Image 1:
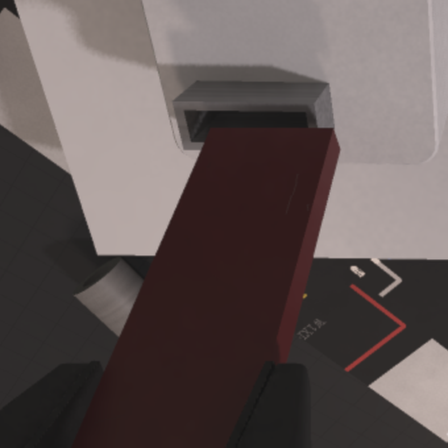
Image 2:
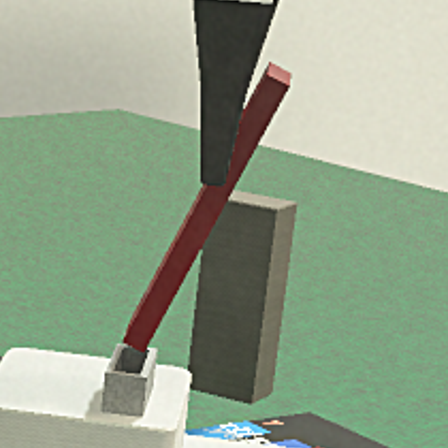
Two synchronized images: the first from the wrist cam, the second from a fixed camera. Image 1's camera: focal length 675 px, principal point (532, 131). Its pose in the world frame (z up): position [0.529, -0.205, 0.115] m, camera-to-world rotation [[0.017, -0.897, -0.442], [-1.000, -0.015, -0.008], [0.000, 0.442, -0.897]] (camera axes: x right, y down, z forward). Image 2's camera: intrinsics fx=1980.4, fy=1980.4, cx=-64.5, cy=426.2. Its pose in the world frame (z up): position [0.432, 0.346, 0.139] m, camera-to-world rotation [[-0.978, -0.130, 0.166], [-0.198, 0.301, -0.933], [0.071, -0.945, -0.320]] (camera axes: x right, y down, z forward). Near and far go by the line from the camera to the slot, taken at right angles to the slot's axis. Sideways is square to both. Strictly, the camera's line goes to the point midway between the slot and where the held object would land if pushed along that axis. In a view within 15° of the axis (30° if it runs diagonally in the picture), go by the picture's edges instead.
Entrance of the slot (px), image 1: (247, 127)
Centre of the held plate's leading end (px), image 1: (277, 138)
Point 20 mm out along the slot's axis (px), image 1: (204, 177)
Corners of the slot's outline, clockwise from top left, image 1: (183, 110), (305, 112), (310, 143), (190, 141)
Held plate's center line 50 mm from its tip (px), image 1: (187, 398)
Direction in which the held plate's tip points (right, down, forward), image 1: [0.00, -0.74, 0.67]
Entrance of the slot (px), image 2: (131, 360)
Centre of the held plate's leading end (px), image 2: (136, 336)
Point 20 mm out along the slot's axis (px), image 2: (139, 285)
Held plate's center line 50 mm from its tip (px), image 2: (227, 169)
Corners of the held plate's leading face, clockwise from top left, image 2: (130, 319), (150, 330), (143, 353), (121, 342)
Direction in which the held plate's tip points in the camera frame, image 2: [-0.43, 0.83, 0.35]
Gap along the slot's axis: 4.5 mm
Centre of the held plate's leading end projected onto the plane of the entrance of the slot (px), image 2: (134, 352)
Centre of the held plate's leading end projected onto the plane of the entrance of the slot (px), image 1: (284, 127)

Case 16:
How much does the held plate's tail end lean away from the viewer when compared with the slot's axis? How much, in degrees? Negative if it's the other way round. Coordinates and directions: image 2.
-1

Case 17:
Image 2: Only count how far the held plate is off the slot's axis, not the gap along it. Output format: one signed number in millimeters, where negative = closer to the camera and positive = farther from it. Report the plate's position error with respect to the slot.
7.3

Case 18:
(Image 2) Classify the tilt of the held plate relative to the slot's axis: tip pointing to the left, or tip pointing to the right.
Left

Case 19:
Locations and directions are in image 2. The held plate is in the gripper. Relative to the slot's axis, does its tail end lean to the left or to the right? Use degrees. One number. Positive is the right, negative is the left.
21

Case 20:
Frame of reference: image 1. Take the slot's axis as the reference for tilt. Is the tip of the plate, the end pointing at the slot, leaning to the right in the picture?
No

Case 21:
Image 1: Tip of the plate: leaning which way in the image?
Left

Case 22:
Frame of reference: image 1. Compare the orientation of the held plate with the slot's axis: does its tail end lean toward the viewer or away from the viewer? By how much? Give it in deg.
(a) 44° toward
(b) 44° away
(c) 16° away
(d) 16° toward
c
